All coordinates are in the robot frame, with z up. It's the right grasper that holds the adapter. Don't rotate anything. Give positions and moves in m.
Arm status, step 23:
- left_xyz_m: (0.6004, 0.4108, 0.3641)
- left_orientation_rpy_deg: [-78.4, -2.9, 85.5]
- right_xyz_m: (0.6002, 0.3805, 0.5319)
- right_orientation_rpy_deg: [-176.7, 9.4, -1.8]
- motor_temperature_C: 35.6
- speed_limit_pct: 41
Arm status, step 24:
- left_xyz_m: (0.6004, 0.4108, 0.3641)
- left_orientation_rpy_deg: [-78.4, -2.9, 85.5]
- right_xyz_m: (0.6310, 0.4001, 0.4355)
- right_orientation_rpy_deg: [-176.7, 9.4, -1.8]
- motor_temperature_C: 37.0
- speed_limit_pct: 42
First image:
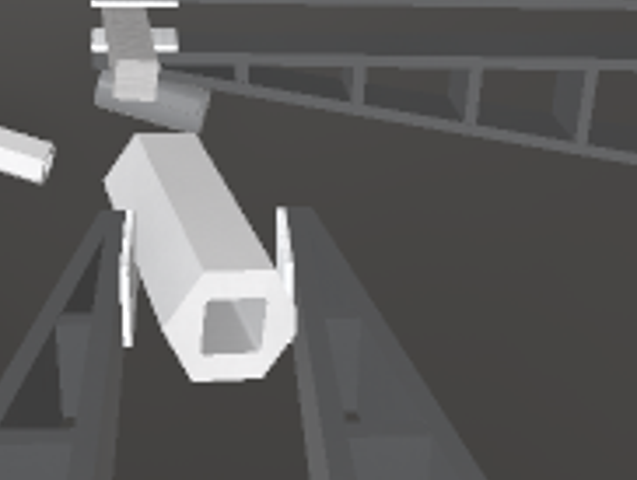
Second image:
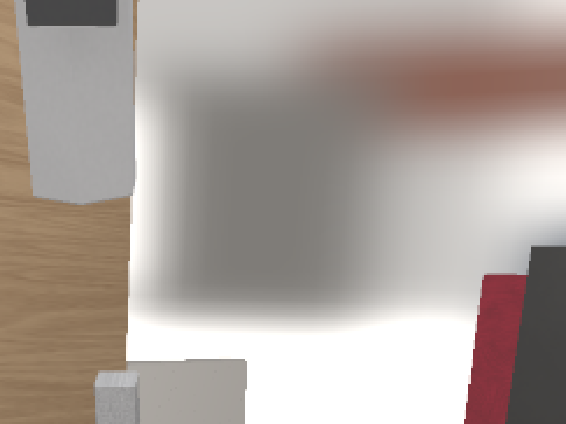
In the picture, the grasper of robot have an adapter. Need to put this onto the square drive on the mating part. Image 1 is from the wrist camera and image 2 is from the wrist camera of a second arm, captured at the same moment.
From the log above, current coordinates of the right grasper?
(0.6310, 0.4001, 0.4355)
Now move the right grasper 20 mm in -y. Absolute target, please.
(0.6310, 0.3801, 0.4355)
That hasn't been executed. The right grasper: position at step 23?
(0.6002, 0.3805, 0.5319)
